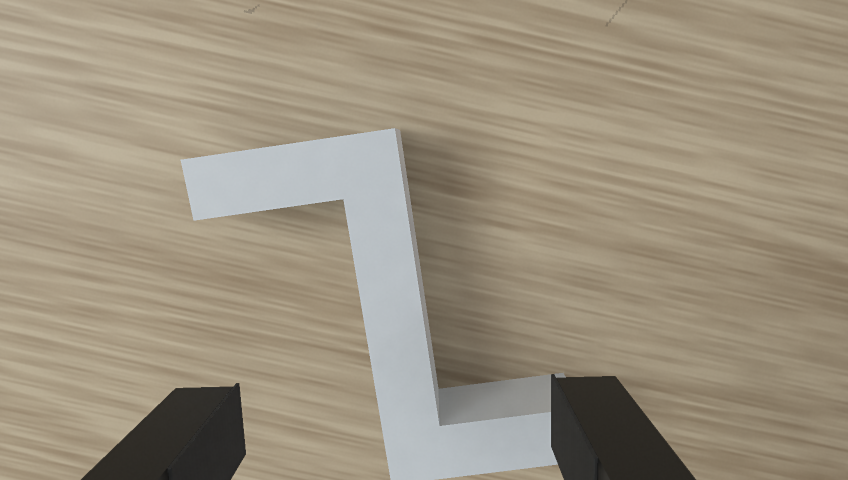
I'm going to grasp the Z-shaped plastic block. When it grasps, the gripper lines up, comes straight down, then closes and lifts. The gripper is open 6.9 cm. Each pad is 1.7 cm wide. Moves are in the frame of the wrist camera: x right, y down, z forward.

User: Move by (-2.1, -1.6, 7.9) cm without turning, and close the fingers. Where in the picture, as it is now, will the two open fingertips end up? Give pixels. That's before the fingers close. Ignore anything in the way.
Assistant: (252, 306) and (442, 300)

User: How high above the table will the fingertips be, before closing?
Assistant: 0.9 cm

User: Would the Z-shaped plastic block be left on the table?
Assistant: No
